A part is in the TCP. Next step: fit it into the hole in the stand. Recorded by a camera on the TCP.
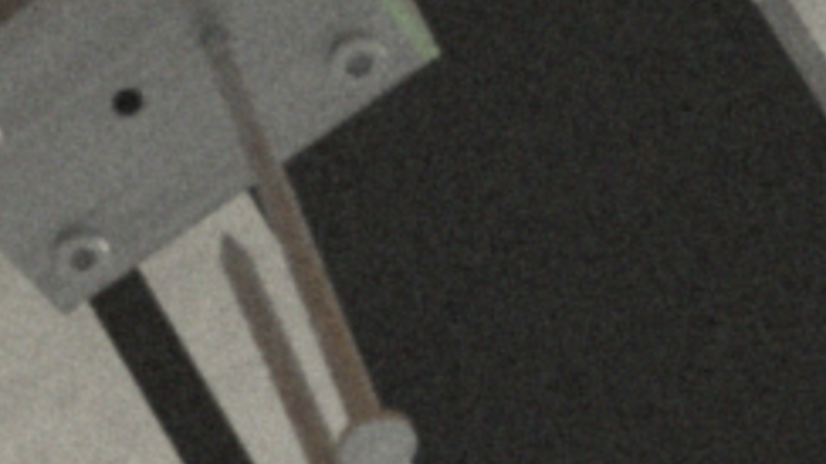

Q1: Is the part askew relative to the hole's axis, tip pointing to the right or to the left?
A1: Left
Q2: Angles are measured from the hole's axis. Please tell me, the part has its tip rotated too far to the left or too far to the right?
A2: Too far to the left.
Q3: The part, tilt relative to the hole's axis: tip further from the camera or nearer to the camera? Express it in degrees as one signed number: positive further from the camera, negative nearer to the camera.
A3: -1.2
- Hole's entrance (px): [127, 102]
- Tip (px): [223, 232]
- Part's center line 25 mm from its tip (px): [318, 444]
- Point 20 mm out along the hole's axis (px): [177, 247]
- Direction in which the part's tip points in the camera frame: [-0.30, -0.71, 0.64]
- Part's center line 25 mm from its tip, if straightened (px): [301, 444]
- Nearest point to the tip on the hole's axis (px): [179, 253]
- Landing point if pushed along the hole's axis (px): [168, 82]
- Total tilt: 2.8°
